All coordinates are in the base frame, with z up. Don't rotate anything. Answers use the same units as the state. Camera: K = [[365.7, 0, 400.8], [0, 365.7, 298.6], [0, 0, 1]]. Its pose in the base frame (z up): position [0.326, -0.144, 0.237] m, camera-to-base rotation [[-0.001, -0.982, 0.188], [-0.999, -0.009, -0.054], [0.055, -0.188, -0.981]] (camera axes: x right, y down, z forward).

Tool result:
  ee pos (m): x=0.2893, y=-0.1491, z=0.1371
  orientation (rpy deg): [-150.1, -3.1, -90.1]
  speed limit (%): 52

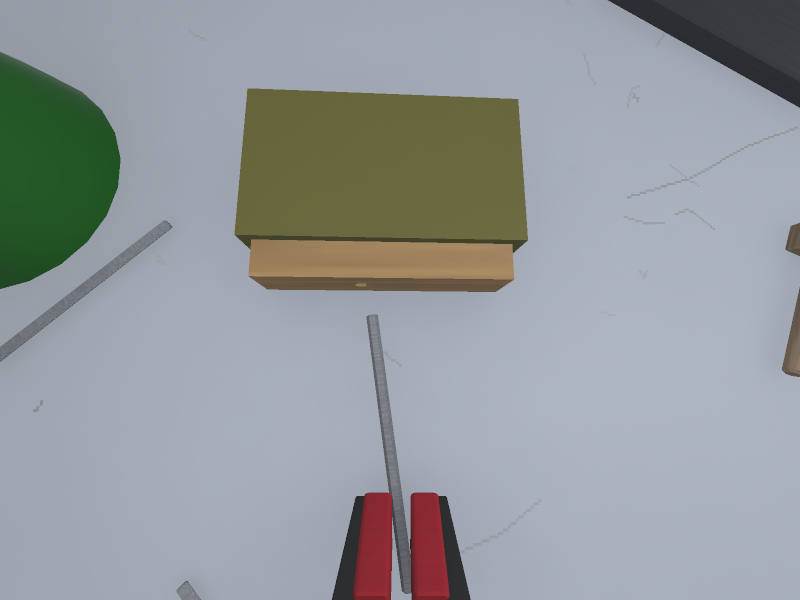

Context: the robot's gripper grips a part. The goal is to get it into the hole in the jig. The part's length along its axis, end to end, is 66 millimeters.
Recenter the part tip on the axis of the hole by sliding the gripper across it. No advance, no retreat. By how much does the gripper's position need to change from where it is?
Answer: x=0.0000, y=0.0027, z=0.0004
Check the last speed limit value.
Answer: 52%
